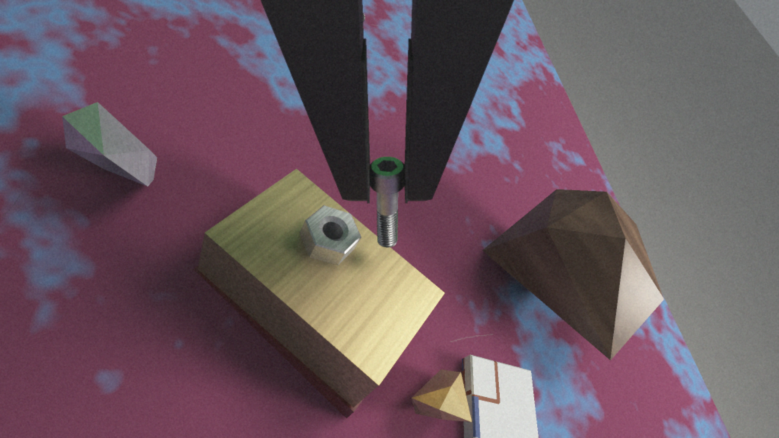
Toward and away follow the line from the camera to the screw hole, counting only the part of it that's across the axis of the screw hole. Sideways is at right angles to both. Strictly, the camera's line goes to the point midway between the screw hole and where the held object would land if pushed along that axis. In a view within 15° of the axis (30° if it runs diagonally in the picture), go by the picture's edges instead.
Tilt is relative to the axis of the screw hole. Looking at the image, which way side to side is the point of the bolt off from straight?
Right
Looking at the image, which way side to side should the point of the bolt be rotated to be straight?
Left
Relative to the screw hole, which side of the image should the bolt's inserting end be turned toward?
Left
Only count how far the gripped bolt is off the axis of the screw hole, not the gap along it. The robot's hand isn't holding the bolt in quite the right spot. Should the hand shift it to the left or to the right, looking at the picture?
It should shift it to the left.
